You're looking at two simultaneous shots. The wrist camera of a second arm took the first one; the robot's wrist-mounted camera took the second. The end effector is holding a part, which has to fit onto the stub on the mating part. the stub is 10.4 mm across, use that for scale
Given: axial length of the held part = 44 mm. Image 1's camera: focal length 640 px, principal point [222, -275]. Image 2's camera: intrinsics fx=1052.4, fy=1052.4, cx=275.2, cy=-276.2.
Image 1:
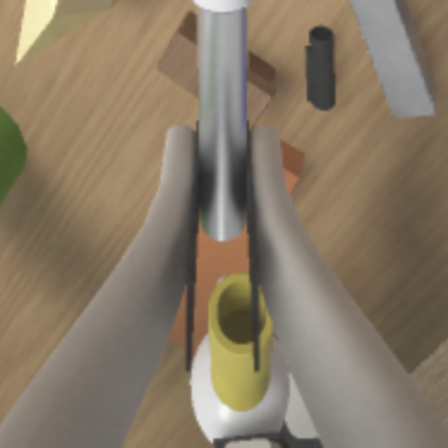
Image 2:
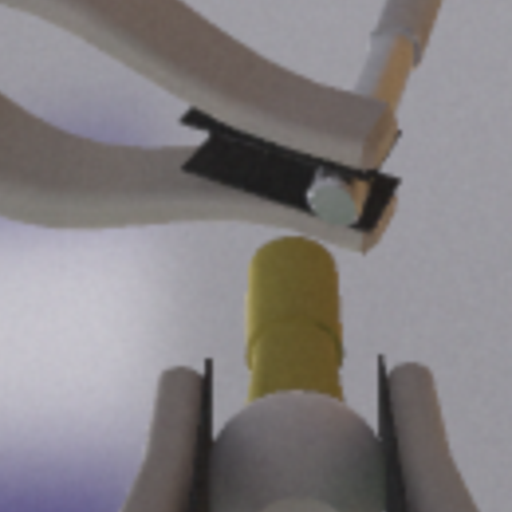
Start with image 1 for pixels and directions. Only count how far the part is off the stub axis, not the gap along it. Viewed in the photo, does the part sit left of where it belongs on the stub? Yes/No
No

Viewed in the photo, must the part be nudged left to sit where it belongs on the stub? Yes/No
Yes

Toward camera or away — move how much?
0.9 mm away from the camera.

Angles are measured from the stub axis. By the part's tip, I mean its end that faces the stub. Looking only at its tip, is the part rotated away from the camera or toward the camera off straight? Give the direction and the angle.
Toward the camera, 18°
